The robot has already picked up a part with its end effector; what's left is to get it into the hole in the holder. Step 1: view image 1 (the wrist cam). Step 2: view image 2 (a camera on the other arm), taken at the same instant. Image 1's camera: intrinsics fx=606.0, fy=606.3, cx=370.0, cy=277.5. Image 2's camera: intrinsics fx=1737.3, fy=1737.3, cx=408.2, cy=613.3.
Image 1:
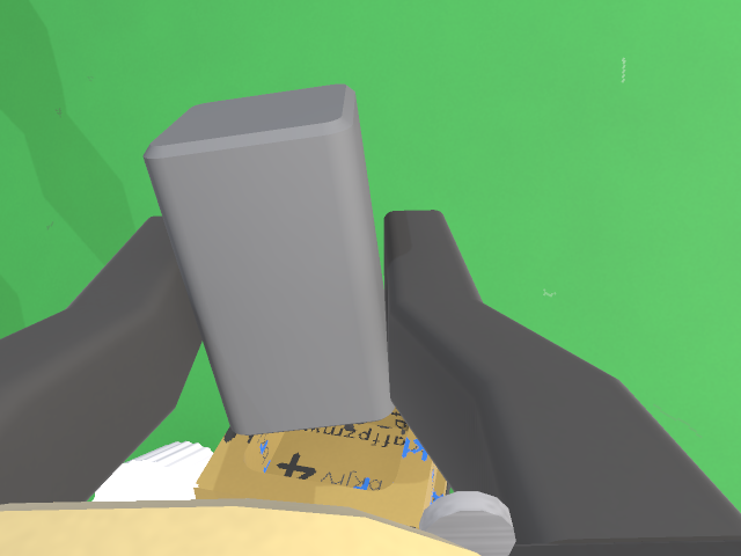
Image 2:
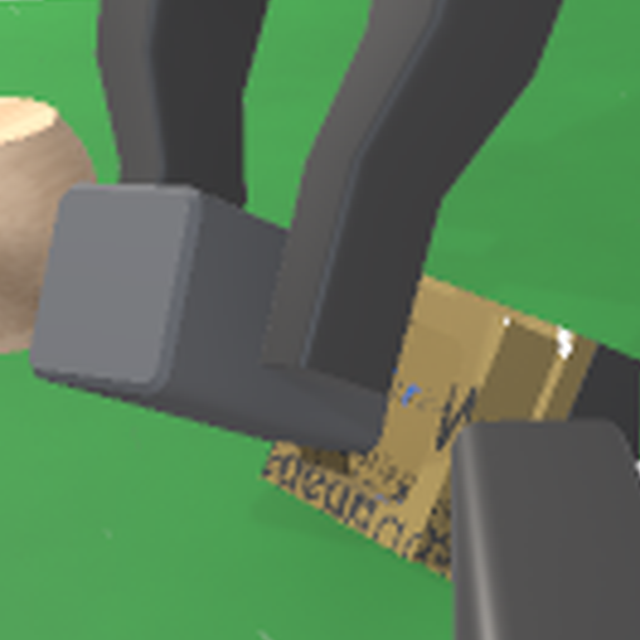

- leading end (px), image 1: (317, 380)
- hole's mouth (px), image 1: (334, 424)
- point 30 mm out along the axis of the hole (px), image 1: (325, 289)
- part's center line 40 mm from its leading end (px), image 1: (268, 160)
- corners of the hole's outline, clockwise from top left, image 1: (289, 370), (418, 387), (392, 494), (235, 467)
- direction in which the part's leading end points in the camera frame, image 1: [0.14, 0.87, 0.47]
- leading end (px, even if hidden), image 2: (331, 361)
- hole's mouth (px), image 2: (377, 402)
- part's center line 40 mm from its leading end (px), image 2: (144, 297)
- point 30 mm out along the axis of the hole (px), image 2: (237, 354)
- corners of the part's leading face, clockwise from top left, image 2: (287, 277), (410, 287), (378, 450), (256, 431)
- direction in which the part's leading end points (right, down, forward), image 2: [0.58, 0.10, 0.81]
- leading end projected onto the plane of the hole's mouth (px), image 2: (391, 383)
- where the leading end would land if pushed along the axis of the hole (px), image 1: (322, 437)

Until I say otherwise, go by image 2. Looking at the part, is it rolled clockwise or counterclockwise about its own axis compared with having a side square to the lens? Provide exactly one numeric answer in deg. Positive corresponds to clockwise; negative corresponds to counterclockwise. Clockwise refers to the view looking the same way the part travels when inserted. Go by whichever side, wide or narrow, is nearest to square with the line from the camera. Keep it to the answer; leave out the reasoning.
-10

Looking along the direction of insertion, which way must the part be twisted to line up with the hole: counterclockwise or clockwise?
clockwise

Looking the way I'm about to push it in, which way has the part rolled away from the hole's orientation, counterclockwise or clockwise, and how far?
Counterclockwise, 13°.

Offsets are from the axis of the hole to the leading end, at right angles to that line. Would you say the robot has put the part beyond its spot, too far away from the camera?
No

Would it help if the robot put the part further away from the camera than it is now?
Yes

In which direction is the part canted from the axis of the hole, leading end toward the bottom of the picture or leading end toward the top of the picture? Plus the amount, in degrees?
0 degrees

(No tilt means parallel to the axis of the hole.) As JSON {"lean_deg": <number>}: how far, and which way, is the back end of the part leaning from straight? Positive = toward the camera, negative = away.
{"lean_deg": 7}

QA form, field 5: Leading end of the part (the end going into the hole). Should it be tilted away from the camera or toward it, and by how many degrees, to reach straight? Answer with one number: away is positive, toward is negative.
-7°

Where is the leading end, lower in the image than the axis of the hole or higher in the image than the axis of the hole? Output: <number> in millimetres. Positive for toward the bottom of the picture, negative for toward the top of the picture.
-3.6

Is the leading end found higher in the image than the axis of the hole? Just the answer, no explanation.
yes

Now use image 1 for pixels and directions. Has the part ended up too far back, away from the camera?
No
